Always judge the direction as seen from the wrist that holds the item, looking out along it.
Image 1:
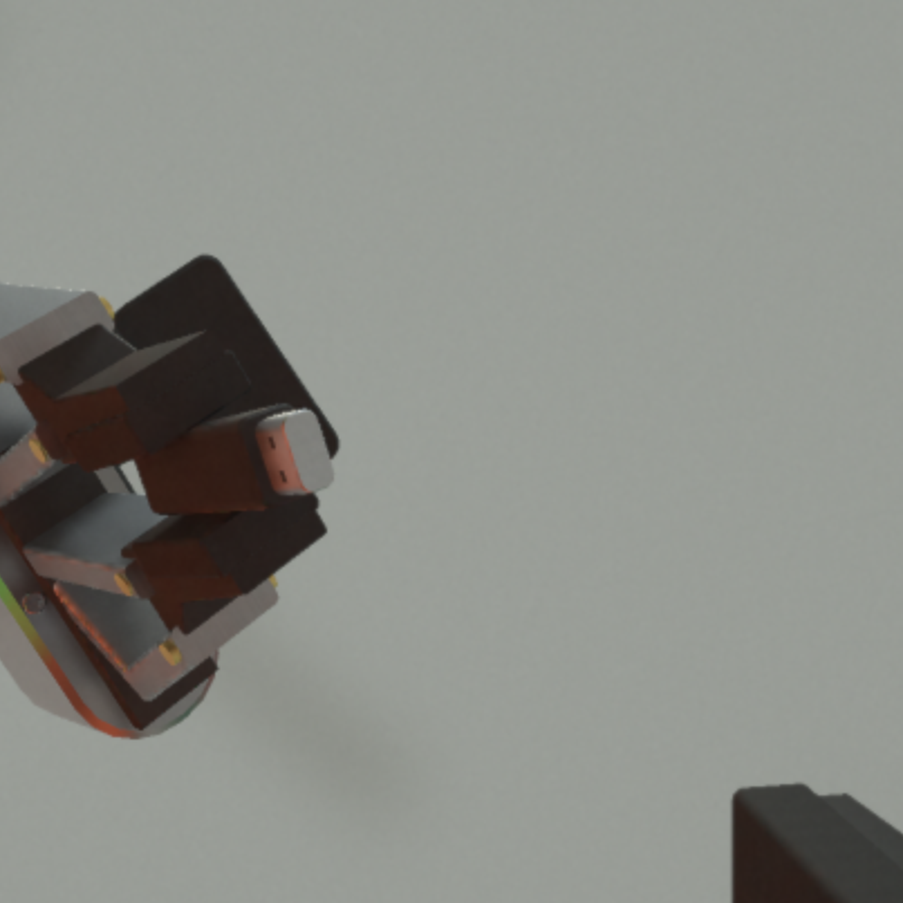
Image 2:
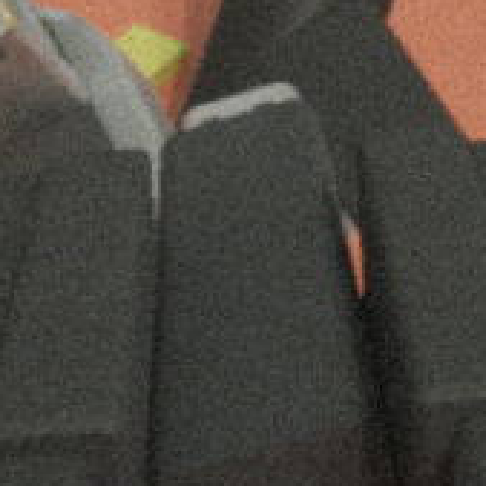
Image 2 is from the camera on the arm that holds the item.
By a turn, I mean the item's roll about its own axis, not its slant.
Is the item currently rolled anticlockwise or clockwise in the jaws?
anticlockwise

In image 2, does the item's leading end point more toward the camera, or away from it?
away
